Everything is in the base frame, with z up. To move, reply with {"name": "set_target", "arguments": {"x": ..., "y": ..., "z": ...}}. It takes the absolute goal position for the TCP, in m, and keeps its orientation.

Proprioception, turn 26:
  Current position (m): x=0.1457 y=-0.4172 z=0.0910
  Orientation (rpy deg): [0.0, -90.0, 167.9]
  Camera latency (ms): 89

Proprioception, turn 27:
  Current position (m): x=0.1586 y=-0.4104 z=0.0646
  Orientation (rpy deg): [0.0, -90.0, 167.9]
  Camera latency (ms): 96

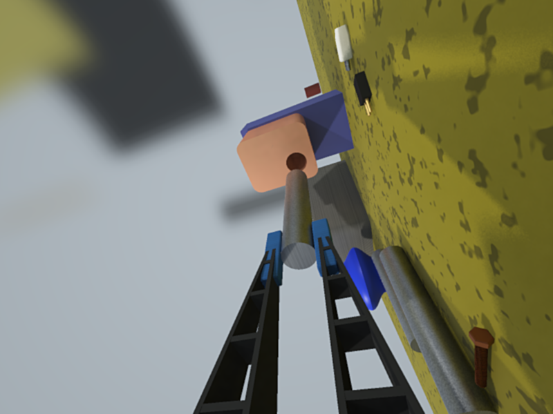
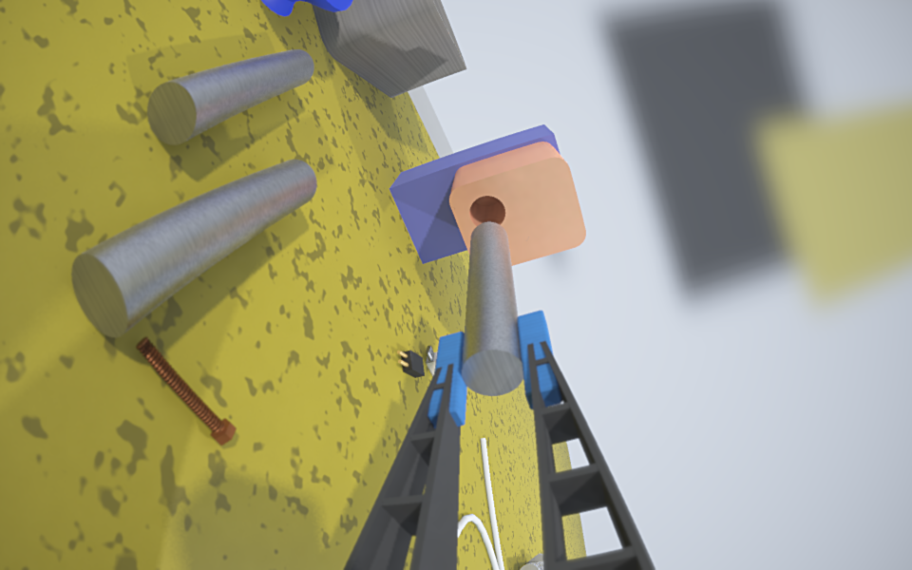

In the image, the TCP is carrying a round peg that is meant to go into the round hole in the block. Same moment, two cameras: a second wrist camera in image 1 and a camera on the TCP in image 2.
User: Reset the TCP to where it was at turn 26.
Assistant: {"name": "set_target", "arguments": {"x": 0.1457, "y": -0.4172, "z": 0.0910}}
